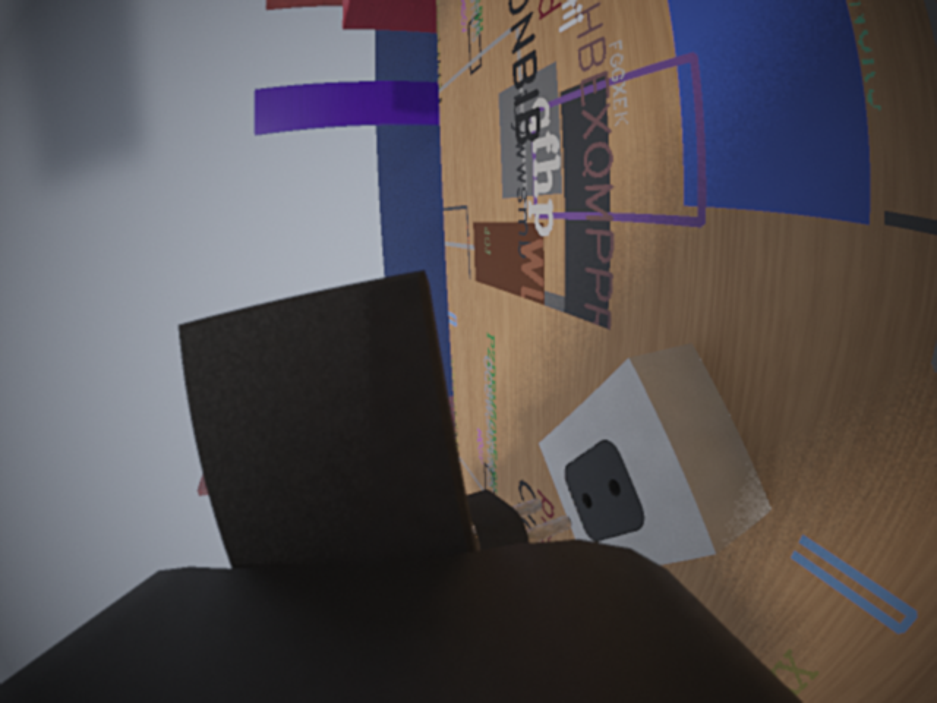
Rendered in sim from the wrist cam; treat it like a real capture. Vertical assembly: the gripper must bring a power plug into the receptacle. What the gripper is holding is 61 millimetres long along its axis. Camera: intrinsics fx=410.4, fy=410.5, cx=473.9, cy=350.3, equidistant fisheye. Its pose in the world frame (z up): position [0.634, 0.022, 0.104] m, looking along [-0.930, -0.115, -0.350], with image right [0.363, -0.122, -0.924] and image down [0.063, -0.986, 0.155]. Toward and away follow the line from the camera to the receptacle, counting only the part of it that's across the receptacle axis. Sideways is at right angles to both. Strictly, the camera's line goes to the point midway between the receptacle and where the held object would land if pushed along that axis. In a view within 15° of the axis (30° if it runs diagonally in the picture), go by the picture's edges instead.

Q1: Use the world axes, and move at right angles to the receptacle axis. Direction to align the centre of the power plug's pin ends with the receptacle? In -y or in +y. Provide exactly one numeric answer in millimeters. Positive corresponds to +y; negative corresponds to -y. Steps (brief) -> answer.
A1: Move down in the image ≈ 0.2 mm, along [0.56, -0.83, 0.00]
Move away from the camera ≈ 2.0 mm, along [-0.83, -0.56, 0.00]
y: 0.2 × -0.83 + 2.0 × -0.56 = -1.3 mm
Answer: -1.3

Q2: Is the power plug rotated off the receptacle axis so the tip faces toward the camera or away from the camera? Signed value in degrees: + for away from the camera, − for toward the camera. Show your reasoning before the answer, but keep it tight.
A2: Tip at (553, 512)
20 mm back along its center line: (493, 533)
If it were straight, that would be at (494, 532)
The difference has a component of 0.9 px away from the camera
At about 1.0 px/mm, that's 0.9 / 1.0 = 0.9 mm
Its tail end leans asin(0.9 / 20) = 3° that way, so its tip points toward the camera
Answer: -3

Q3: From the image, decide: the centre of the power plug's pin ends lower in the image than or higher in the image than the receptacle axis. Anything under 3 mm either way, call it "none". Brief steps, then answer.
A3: Tip at (553, 512), receptacle at (599, 494)
Gap along the axis ≈ 19.4 mm
Pushed straight in, it lands at (602, 492)
Its miss has a component of 0.6 px up in the image
Scale that way ≈ 2.92 px/mm
Offset = 0.6 / 2.92 = 0.2 mm
Answer: none

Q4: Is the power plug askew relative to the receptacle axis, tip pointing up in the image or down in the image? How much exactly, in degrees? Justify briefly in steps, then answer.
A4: Tip at (553, 512)
20 mm back along its center line: (493, 533)
If it were straight, that would be at (494, 532)
The difference has a component of 0.1 px down in the image
At about 3.31 px/mm, that's 0.1 / 3.31 = 0.0 mm
Its tail end leans asin(0.0 / 20) = 0° that way
Answer: 0°

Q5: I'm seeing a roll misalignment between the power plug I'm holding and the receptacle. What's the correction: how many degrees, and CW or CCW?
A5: 28° CCW

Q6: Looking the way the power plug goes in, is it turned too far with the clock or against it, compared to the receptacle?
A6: With it

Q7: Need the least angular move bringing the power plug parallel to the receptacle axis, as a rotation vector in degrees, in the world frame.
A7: [-2, 2, 0]

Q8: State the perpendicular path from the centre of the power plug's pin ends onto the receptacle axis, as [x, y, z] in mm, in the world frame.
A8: [-1.6, -1.3, 0.0]

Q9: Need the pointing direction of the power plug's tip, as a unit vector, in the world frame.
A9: [0.04, 0.03, -1.00]

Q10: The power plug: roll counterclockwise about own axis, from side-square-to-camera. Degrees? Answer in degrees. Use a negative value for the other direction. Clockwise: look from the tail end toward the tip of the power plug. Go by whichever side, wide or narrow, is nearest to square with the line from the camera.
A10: -26
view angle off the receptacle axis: 58°
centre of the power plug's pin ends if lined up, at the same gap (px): (550, 513)
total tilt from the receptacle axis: 3°
